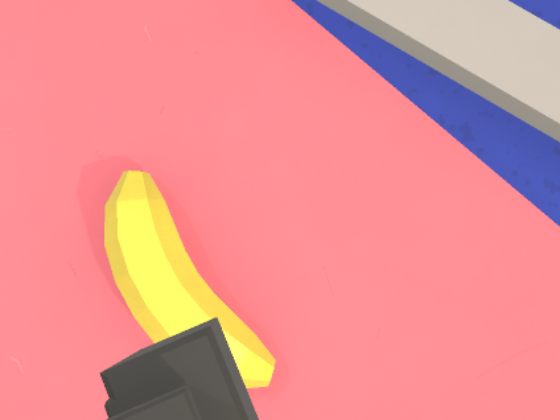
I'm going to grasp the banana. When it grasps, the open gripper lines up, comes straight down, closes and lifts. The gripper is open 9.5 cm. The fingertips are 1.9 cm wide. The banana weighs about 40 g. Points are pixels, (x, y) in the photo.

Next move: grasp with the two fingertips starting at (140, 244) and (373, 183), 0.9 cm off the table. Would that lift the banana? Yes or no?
No
